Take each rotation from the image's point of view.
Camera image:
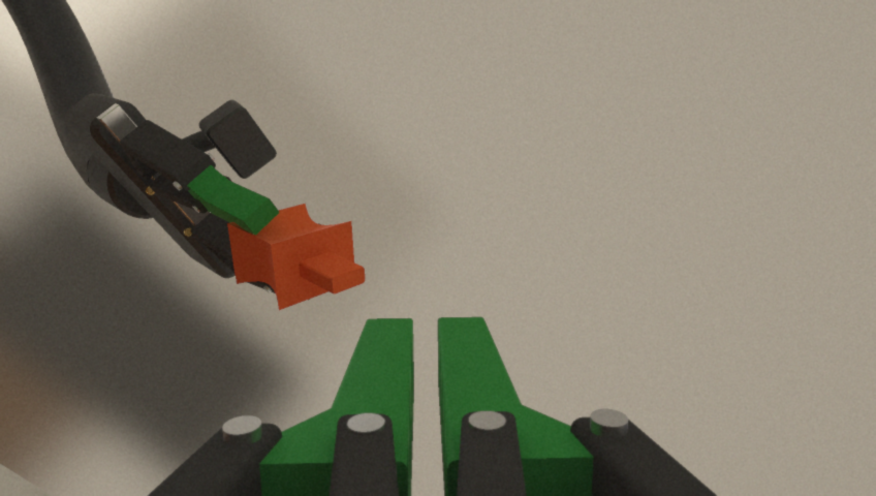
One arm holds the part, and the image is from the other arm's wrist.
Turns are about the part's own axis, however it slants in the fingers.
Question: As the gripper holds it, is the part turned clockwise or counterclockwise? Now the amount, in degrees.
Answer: clockwise, 30°

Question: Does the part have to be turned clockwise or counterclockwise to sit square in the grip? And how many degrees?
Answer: counterclockwise, 30°
